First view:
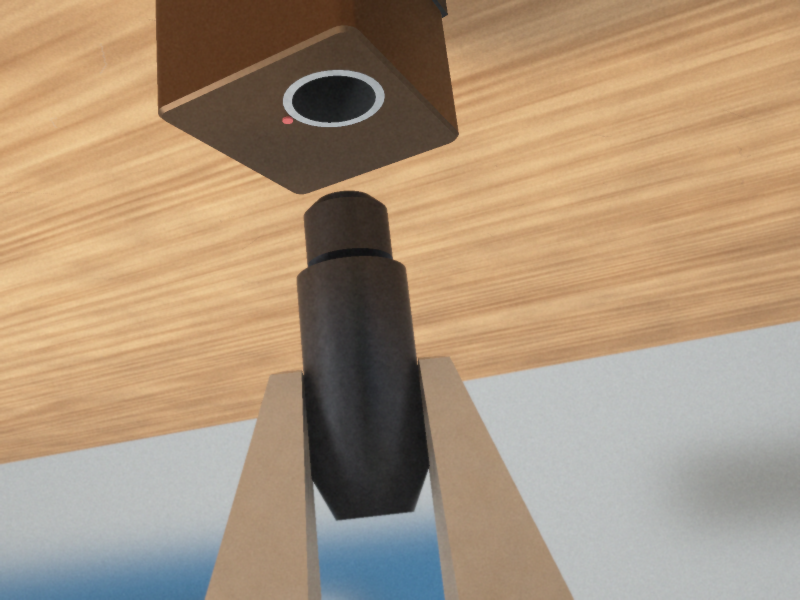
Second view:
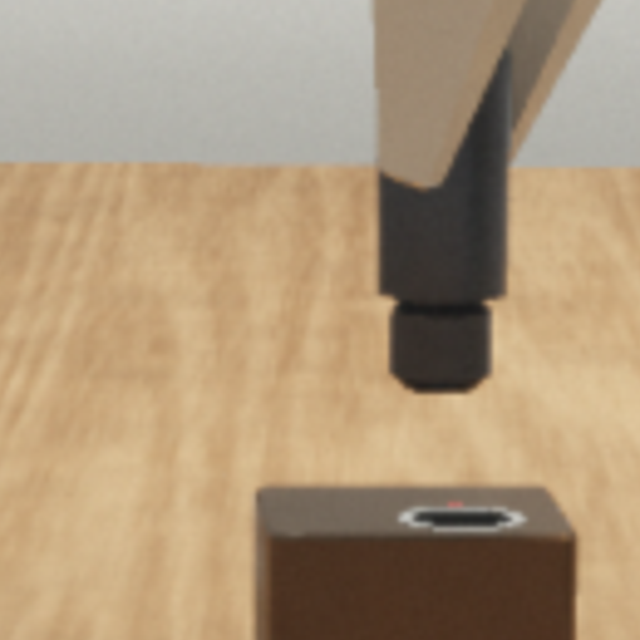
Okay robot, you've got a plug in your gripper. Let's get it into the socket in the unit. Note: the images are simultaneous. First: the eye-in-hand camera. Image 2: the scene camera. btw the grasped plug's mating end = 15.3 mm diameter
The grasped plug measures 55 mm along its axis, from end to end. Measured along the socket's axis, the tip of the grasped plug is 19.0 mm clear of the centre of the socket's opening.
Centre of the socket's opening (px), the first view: (334, 100)
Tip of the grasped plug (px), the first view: (344, 203)
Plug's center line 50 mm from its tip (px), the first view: (372, 483)
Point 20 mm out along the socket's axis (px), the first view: (343, 199)
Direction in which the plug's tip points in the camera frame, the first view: [-0.11, -0.96, 0.27]
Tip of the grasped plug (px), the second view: (440, 389)
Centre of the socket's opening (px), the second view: (461, 518)
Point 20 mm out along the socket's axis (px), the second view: (464, 384)
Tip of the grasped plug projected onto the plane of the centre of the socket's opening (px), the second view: (438, 516)
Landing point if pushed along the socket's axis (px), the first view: (335, 111)
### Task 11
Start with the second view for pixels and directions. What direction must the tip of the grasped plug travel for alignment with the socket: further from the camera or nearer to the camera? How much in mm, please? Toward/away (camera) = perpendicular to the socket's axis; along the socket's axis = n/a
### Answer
Nearer, 1.5 mm
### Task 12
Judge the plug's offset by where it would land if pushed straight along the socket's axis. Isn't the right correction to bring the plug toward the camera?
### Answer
Yes
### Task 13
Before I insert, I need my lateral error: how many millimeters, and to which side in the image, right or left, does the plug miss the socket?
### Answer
3.5 mm, left
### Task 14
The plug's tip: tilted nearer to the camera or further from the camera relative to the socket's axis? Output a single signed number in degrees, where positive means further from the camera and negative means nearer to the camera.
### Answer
0
